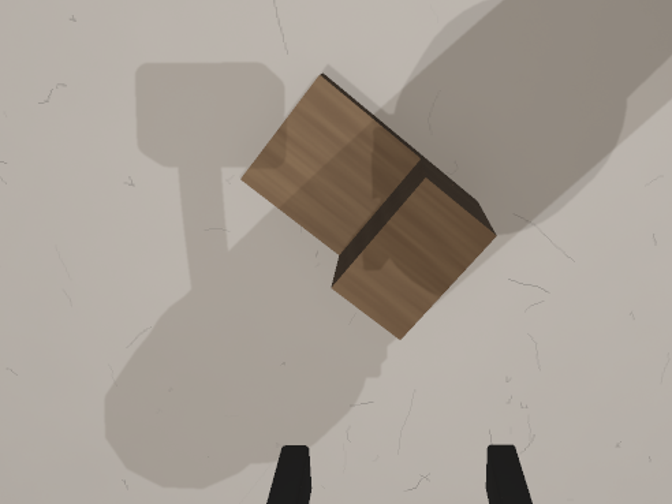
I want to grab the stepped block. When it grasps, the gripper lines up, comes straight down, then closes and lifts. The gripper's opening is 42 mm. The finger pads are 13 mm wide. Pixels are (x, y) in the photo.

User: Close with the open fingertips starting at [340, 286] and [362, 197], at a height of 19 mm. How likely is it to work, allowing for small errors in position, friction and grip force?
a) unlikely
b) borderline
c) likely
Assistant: a
